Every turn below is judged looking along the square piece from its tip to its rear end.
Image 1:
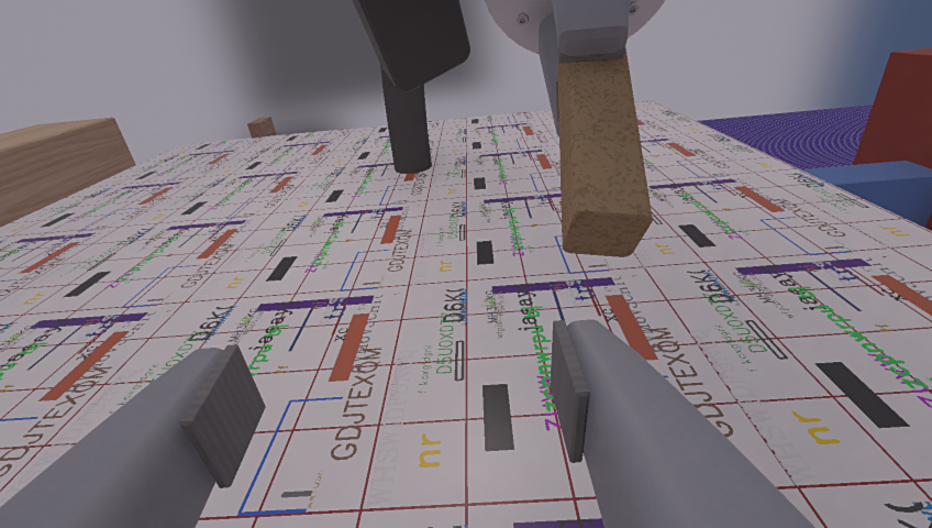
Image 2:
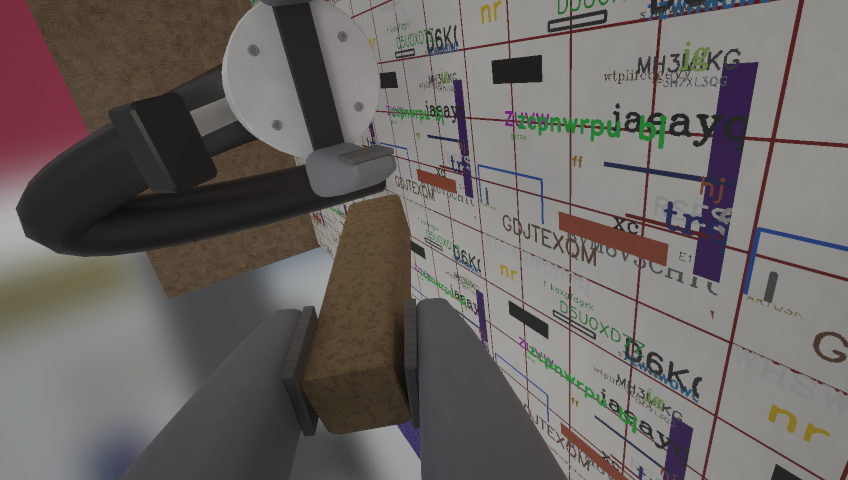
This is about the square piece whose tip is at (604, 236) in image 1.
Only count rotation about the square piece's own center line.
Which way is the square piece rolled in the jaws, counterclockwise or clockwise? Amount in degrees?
9° clockwise
